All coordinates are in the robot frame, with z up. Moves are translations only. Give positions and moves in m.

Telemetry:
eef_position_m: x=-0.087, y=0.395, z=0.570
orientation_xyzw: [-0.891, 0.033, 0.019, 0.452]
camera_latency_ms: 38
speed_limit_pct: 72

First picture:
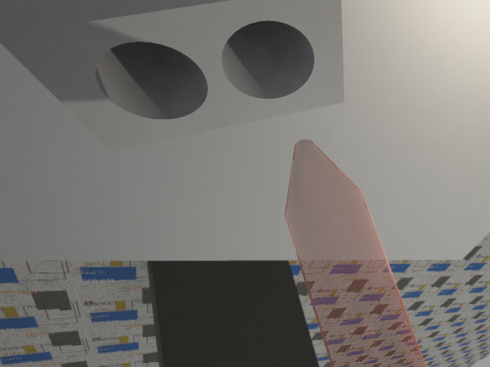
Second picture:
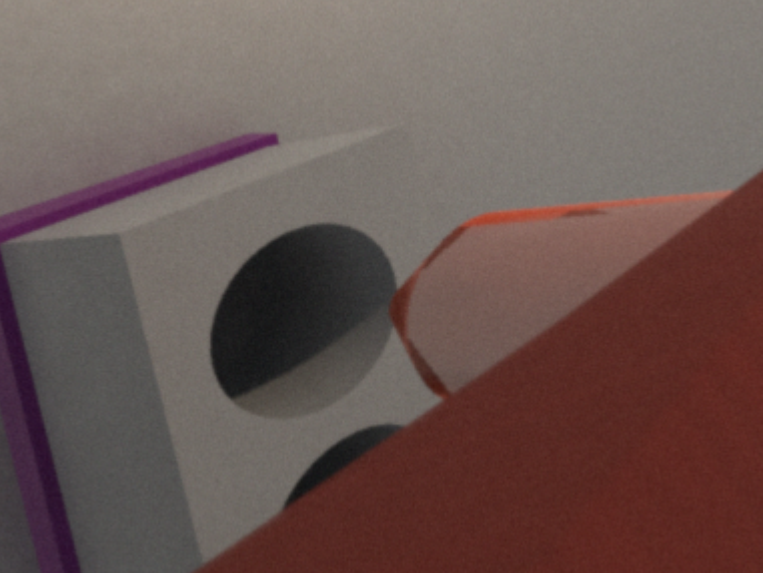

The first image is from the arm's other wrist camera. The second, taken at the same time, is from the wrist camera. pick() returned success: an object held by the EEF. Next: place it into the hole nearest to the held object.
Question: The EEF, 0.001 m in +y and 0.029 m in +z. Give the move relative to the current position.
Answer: x=0.000, y=0.001, z=0.029
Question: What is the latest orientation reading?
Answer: [-0.891, 0.033, 0.019, 0.452]
